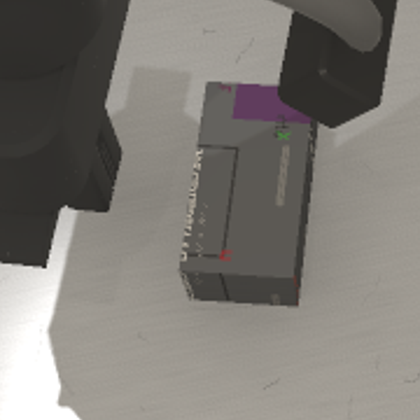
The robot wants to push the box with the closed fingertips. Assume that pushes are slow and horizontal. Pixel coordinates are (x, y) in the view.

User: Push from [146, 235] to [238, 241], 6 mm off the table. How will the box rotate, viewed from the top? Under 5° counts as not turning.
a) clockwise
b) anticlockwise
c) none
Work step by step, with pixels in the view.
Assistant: In the view, it goes mostly right.
The center of mass is at [252, 193]. Projected to the push's height, it's at [253, 201].
The push's line passes below the center of mass.
Pushing right, below the center of mass, turns it counterclockwise.
Answer: b
